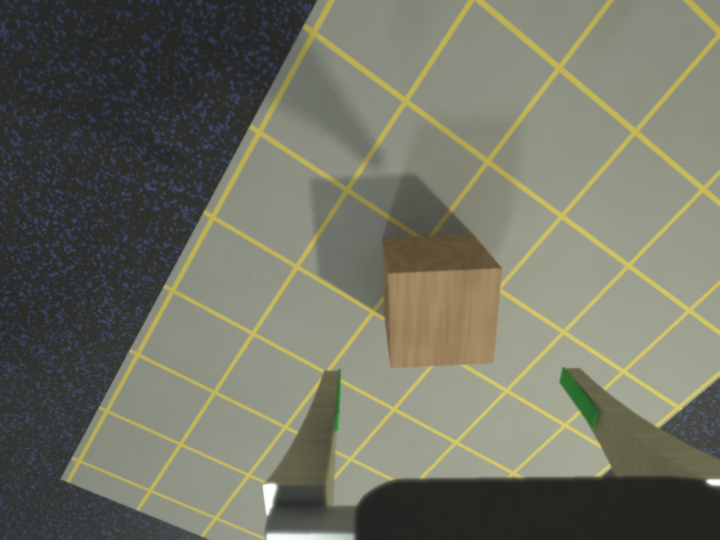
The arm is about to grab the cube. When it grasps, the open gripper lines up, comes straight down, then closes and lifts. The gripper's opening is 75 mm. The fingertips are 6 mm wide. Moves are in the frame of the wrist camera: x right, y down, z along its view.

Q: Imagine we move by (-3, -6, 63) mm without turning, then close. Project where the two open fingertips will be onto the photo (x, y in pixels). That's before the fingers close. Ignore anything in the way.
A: (341, 331) and (493, 330)

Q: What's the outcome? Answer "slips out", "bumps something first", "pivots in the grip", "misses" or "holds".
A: holds

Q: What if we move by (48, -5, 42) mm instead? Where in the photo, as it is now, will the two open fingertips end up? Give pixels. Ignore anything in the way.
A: (454, 340) and (624, 338)

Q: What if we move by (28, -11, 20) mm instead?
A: (414, 335) and (606, 333)

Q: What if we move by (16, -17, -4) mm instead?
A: (388, 329) and (614, 327)

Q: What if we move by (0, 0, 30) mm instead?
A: (344, 357) and (525, 356)

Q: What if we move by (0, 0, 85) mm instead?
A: (348, 336) and (485, 335)

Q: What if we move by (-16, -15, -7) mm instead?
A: (292, 336) and (522, 334)

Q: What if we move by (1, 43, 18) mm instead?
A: (346, 478) and (541, 476)

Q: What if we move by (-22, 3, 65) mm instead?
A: (303, 350) and (454, 348)
